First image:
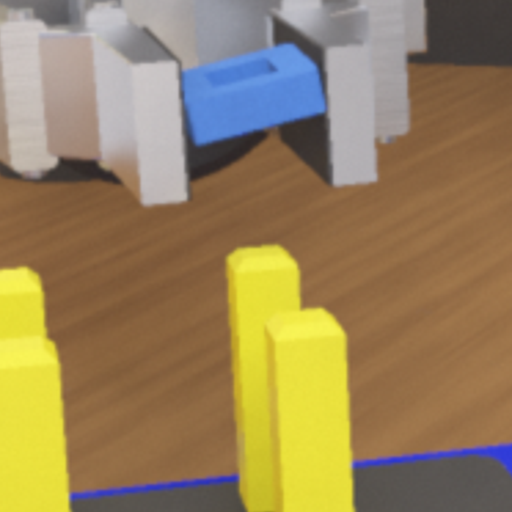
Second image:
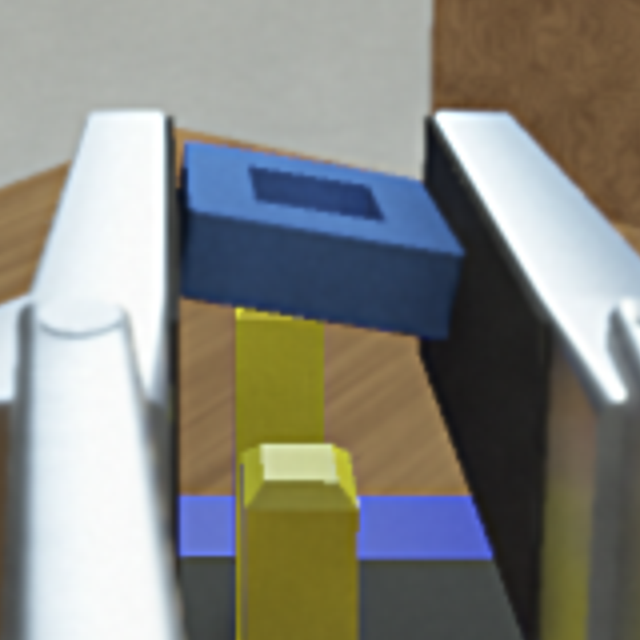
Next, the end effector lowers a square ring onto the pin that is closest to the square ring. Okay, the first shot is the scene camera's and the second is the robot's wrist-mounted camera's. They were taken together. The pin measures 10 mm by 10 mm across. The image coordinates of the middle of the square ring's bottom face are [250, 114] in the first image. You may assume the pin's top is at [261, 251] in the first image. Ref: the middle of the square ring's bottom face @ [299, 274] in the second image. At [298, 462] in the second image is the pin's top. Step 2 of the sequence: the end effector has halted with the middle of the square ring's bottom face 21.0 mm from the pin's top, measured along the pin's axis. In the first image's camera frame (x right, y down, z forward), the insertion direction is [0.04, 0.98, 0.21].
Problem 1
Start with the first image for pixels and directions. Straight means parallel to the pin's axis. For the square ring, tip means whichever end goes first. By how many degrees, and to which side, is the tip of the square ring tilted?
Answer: 10° to the right

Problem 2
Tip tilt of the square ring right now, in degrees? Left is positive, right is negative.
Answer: -10°

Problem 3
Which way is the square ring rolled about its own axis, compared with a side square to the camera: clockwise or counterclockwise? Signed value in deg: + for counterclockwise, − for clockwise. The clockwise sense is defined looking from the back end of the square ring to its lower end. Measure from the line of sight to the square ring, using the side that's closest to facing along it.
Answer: 7

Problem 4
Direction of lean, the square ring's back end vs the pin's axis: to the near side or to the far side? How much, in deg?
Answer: 5° to the near side

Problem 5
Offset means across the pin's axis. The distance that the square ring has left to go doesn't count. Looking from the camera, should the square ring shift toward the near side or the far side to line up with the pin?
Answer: Near side

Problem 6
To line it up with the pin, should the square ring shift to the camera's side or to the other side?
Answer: the camera's side
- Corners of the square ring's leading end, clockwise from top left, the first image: [175, 116], [300, 83], [328, 111], [196, 147]
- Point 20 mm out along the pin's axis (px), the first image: [254, 129]
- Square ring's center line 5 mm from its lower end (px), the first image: [243, 84]
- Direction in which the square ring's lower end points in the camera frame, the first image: [0.19, 0.93, 0.30]
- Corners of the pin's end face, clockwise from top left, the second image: [261, 444], [331, 444], [337, 481], [264, 480]
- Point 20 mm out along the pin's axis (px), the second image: [299, 252]
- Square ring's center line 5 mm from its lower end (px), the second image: [309, 217]
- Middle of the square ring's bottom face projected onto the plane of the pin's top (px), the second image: [298, 507]
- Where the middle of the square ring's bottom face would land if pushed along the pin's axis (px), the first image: [257, 240]
